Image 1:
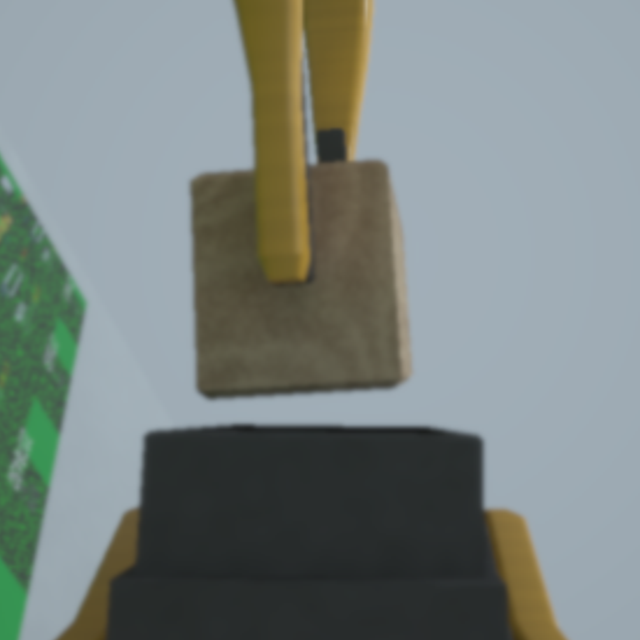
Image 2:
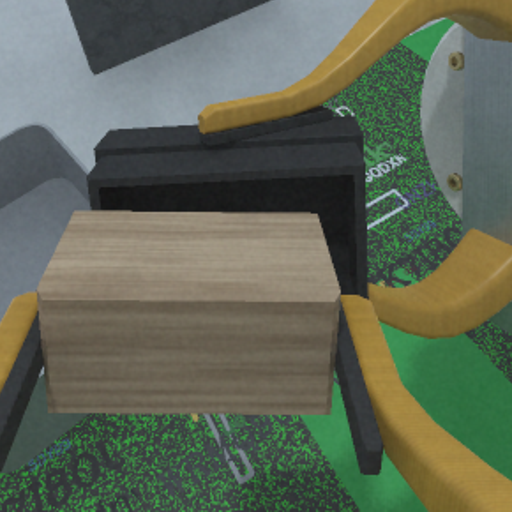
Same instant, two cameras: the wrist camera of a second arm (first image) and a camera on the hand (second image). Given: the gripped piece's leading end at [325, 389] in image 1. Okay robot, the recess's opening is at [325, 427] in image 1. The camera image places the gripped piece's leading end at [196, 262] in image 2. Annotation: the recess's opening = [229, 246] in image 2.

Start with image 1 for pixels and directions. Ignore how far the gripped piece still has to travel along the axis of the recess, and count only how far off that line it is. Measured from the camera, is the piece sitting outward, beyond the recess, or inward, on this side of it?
Outward
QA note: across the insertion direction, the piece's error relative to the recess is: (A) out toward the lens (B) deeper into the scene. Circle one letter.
B
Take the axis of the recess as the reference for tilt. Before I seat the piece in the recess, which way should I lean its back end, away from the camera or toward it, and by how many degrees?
Away from the camera, by 3 degrees.
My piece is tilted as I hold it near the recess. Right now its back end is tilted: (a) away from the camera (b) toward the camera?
b
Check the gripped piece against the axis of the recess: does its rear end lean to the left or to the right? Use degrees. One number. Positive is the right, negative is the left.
-4
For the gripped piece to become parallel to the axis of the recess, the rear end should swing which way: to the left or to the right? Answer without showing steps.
Right
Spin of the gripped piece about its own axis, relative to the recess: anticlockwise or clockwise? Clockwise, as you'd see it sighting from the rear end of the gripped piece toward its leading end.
Clockwise
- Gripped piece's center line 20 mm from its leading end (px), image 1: [317, 223]
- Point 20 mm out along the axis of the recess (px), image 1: [329, 251]
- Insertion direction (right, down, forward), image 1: [-0.01, 0.98, -0.20]
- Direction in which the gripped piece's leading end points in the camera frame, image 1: [0.06, 0.99, -0.14]
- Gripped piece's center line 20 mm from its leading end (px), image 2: [190, 345]
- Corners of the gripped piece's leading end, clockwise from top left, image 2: [81, 213], [310, 215], [304, 309], [87, 307]
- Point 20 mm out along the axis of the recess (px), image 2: [222, 313]
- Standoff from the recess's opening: 4.4 mm
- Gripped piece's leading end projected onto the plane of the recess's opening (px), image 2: [199, 250]
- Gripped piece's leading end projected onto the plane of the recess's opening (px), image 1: [324, 427]
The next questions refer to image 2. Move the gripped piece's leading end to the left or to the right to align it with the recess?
Right
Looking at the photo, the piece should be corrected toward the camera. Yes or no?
Yes
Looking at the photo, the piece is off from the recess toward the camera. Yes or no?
No
